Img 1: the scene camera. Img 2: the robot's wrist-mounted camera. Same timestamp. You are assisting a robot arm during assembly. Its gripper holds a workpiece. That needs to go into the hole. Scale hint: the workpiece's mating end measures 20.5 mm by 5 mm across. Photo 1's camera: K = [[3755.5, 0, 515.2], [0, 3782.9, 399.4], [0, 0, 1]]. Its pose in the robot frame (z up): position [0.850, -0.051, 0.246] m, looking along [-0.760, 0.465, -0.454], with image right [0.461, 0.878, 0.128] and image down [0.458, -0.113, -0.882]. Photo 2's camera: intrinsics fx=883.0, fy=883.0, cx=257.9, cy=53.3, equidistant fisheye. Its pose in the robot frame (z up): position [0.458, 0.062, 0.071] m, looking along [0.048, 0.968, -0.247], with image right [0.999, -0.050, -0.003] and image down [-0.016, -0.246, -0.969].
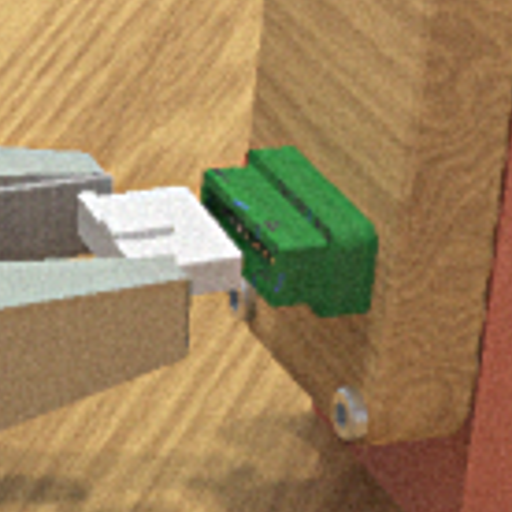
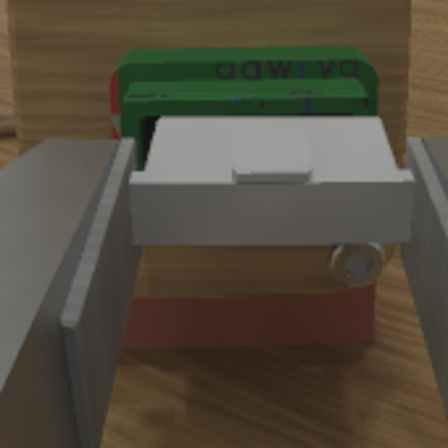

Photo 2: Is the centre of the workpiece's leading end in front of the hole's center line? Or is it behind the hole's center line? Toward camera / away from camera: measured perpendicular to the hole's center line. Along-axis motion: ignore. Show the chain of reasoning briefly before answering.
Photo 2: leading end at [269, 141], hole at [247, 141]
Photo 1: leading end at [213, 236], hole at [237, 237]
Let g be the gap along the axis, d the offset away from photo 2's camera, and s the offset to the right in photo 2
s ≈ 2.0 mm
In photo 2 it looks 0.2 mm out along the axis: 0.34 g + 0.94 d - 0.03 s = 0.2
In photo 1 it looks 3.0 mm out along the axis: 0.92 g + 0.14 d - 0.38 s = 3.0
Solving: g = 4.3 mm, d = -1.3 mm
Answer: In front
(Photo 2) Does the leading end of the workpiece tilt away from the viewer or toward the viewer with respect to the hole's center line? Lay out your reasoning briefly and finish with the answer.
Leading end at [269, 141]
10 mm back along its center line: [271, 189]
If it were straight, that would be at [276, 182]
The difference has a component of 6.2 px away from the viewer
At about 11.2 px/mm, that's 6.2 / 11.2 = 0.6 mm
Its back end leans asin(0.6 / 10) = 3° that way, so its leading end points toward the viewer
Answer: Toward
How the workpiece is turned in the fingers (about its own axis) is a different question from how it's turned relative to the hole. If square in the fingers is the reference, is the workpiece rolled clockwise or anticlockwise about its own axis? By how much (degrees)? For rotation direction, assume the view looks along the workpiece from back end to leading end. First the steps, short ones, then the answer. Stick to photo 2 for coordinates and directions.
Across its leading end, its midline runs from [158, 141] to [379, 140]
Square in the fingers, that would run from [158, 141] to [379, 140]
So it's rolled about 0°
Answer: 0 degrees
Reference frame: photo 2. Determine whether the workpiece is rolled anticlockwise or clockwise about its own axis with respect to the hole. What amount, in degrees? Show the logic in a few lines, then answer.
Across its leading end, its midline runs from [158, 141] to [379, 140]
Matched to the hole, that would run from [158, 141] to [379, 140]
So it's rolled about 0°
Answer: 0 degrees
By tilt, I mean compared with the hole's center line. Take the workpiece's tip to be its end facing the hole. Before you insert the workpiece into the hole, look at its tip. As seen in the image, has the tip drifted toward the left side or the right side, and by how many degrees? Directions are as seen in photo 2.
The right side, 3 degrees
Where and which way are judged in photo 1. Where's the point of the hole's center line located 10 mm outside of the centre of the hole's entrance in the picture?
[165, 245]
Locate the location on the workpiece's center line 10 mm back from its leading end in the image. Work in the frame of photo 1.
[138, 246]
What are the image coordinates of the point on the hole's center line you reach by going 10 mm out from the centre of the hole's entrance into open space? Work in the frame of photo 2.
[252, 180]
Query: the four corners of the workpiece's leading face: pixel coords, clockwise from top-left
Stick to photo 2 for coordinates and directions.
[157, 116], [380, 115], [378, 164], [159, 165]
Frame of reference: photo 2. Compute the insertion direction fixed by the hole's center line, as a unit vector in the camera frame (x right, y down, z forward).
[-0.05, -0.25, 0.97]
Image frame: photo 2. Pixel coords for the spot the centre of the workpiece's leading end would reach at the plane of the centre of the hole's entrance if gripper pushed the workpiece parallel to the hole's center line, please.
[266, 126]
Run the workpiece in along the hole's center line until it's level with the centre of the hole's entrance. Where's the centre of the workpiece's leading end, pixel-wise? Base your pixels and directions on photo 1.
[244, 233]
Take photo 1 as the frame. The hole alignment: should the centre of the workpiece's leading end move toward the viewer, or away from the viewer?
Away
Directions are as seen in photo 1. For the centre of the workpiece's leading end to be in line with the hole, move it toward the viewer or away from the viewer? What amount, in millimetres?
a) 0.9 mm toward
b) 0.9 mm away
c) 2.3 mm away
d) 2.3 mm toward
c
